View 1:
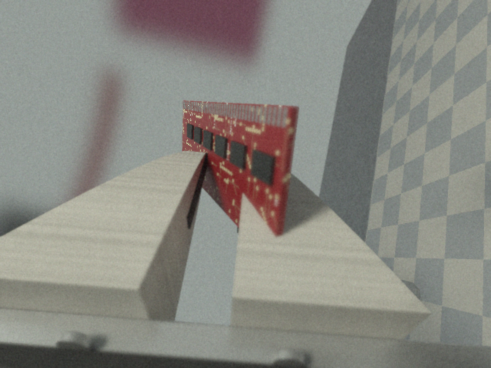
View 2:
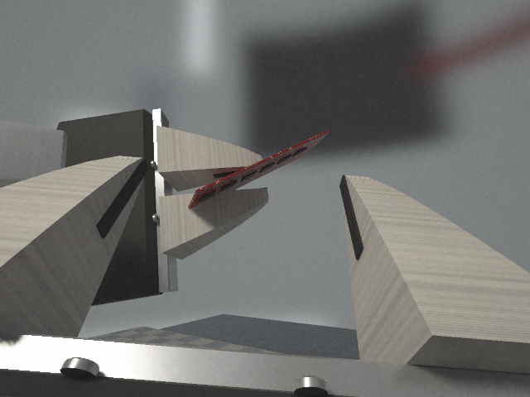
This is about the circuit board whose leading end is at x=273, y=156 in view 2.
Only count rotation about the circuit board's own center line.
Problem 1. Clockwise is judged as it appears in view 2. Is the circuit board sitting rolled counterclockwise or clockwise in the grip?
Counterclockwise
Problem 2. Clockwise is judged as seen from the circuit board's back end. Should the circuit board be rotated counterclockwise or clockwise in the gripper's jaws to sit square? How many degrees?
Counterclockwise, 25°
